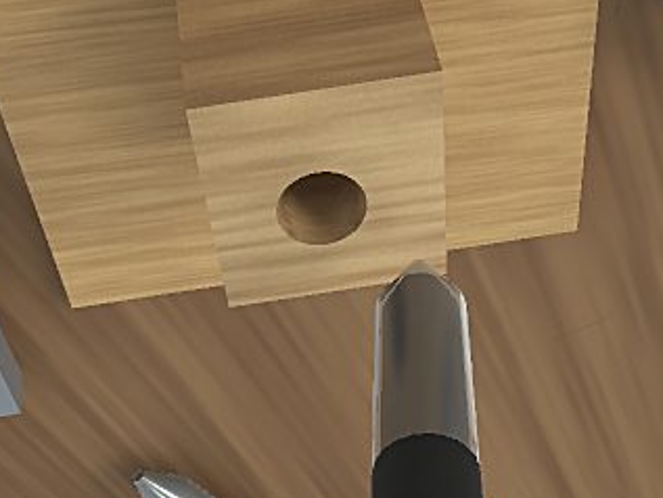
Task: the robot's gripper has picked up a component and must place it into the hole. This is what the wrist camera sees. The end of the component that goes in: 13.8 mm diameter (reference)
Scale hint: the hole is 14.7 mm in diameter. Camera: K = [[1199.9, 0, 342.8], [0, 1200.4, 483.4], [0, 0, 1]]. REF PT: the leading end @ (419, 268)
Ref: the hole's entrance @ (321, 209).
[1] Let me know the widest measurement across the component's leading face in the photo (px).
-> 22
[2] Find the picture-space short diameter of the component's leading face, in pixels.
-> 19
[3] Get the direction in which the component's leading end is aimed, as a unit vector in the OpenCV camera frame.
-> [0.03, -0.66, 0.75]
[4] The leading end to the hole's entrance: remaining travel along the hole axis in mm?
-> 10.3 mm
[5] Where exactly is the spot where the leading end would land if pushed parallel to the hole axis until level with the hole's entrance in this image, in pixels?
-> (408, 226)
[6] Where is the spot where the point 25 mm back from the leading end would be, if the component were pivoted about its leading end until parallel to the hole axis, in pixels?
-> (448, 384)
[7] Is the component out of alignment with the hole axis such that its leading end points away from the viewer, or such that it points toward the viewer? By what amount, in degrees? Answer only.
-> 12° away
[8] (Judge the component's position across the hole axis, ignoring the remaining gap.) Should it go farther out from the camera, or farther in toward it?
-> Farther in toward the camera, 7.6 mm.
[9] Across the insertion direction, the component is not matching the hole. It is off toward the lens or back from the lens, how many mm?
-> Back from the lens, 7.6 mm.
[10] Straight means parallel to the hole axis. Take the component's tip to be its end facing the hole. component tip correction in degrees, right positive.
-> -7
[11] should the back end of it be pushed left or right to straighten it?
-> right
